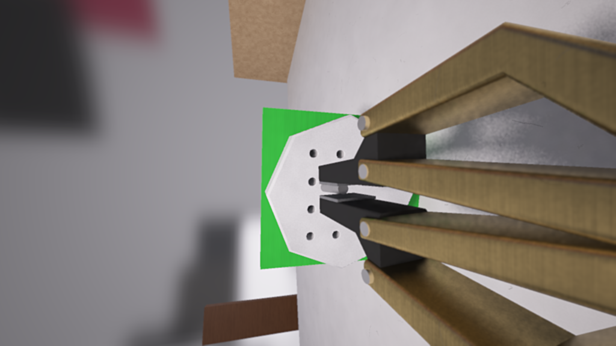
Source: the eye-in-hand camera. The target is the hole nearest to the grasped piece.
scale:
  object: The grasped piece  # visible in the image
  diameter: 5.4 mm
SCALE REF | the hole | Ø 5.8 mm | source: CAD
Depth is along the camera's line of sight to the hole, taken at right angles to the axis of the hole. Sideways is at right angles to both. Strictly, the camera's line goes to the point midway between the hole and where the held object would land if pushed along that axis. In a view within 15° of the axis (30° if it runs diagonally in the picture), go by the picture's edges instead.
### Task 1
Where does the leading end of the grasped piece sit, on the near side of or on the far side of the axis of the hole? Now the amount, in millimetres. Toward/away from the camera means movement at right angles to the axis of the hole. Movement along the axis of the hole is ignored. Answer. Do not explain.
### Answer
Far side, 2.2 mm
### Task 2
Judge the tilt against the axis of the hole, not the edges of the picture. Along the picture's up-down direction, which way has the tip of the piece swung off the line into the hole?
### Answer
Downward
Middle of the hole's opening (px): (312, 181)
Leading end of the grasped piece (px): (324, 187)
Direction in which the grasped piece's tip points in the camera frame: [-0.25, 0.04, 0.97]
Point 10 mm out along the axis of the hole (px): (316, 184)
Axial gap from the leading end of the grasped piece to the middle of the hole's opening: 19.8 mm
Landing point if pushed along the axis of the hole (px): (315, 182)
